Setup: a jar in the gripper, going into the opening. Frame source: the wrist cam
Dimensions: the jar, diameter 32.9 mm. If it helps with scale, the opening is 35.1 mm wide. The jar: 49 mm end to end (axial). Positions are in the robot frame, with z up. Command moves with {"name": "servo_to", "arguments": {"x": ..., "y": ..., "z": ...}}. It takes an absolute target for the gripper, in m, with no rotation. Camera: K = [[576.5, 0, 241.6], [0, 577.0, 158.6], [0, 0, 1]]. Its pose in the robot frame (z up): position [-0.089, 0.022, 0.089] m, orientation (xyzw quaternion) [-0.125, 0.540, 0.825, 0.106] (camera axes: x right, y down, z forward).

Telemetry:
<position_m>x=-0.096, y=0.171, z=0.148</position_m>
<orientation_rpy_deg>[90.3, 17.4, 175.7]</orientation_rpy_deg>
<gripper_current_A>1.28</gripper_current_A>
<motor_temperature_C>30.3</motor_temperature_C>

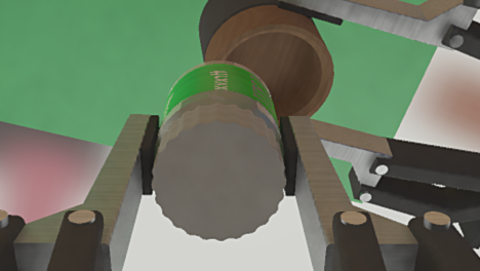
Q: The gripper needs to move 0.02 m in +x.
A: {"name": "servo_to", "arguments": {"x": -0.076, "y": 0.171, "z": 0.148}}

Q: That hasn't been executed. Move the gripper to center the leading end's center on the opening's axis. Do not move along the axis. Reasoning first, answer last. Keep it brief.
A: Now at x=-0.096, y=0.171, z=0.148
Move by x=-0.018, y=0.003, z=-0.006
x: -0.096 - 0.018 = -0.114
y: 0.171 + 0.003 = 0.174
z: 0.148 - 0.006 = 0.142
Answer: {"name": "servo_to", "arguments": {"x": -0.114, "y": 0.174, "z": 0.142}}
